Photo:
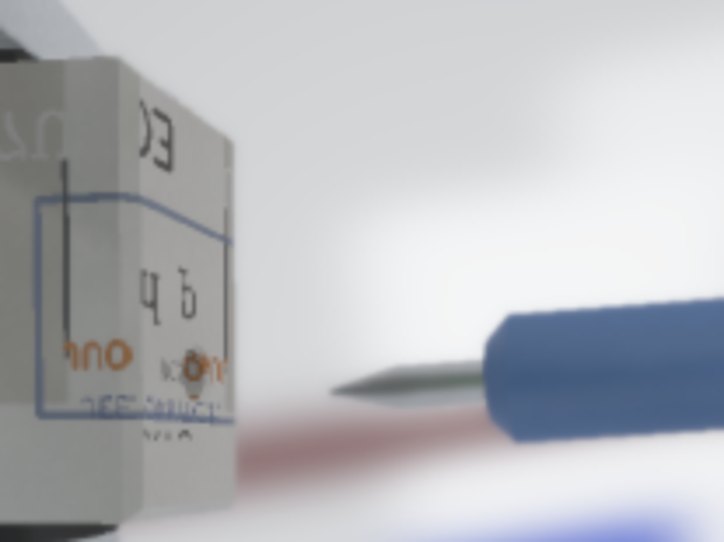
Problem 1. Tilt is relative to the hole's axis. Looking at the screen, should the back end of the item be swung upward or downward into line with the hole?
downward
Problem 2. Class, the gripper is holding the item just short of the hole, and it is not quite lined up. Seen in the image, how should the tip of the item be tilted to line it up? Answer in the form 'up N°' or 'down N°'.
up 3.3°
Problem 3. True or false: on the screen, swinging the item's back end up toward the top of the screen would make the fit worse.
True
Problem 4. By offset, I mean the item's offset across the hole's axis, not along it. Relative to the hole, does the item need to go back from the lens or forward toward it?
Forward toward the lens, 1.6 mm.
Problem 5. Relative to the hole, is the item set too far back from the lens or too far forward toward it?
Too far back from the lens, 1.6 mm.
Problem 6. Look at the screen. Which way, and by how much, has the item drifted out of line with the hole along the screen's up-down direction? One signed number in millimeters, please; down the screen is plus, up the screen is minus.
+1.5 mm
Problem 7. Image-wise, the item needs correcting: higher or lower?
Higher
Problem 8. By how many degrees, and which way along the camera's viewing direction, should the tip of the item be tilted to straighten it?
4.6° away from the camera
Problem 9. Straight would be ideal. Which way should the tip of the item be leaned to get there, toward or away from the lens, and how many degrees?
Away from the lens, 4.6°
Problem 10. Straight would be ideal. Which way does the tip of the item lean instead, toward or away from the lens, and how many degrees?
Toward the lens, 4.6°
